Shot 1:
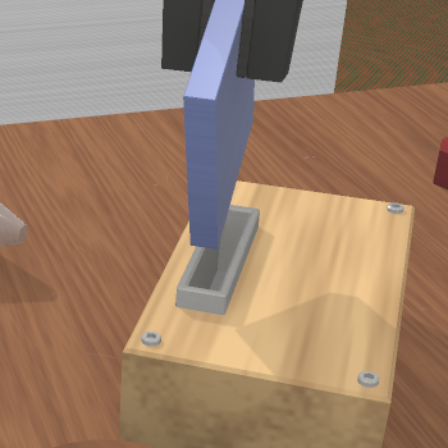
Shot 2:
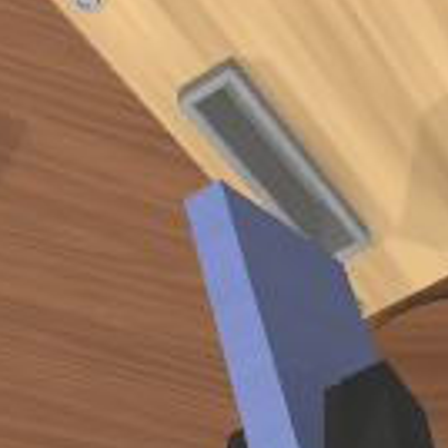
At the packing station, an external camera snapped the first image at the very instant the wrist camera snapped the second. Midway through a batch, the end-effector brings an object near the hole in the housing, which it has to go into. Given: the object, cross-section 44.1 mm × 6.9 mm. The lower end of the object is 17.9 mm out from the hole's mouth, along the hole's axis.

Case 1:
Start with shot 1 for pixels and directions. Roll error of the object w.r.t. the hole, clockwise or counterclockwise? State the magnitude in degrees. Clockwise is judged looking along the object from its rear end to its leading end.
0.0°
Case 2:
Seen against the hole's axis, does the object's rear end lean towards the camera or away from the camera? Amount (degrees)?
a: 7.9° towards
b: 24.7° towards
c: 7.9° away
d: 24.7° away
b
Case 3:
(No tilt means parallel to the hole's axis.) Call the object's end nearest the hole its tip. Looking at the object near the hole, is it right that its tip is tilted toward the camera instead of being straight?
No
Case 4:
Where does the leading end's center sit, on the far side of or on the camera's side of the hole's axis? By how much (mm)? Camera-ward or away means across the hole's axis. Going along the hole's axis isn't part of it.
1.8 mm to the far side
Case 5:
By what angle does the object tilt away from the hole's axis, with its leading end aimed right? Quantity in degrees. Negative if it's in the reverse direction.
3.6
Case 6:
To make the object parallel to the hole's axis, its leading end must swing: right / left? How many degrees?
3.6° left
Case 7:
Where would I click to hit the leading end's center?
(223, 180)
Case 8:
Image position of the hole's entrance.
(221, 245)
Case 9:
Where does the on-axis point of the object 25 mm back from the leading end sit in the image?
(222, 112)
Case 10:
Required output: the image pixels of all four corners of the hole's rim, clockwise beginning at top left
(223, 206), (250, 210), (218, 289), (187, 284)
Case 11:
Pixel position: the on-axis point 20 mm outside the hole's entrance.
(227, 176)
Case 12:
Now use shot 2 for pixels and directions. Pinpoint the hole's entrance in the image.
(280, 180)
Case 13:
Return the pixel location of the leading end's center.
(272, 234)
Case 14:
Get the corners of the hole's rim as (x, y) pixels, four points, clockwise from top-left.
(193, 107), (228, 85), (357, 244), (325, 261)
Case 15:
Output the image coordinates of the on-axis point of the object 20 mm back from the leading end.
(304, 334)
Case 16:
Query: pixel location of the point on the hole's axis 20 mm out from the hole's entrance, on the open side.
(284, 243)
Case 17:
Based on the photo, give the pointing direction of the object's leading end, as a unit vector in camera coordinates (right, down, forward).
[-0.30, -0.79, 0.54]
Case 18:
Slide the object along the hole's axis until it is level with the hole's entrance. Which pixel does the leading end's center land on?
(270, 177)
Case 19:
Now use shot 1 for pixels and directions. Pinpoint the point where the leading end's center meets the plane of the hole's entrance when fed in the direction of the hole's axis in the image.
(217, 241)
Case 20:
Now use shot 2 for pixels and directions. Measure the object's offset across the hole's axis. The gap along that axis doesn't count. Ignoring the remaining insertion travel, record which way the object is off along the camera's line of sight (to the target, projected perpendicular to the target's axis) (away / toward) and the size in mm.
Toward, 0.7 mm
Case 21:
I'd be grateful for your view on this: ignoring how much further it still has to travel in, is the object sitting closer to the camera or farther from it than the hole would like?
closer
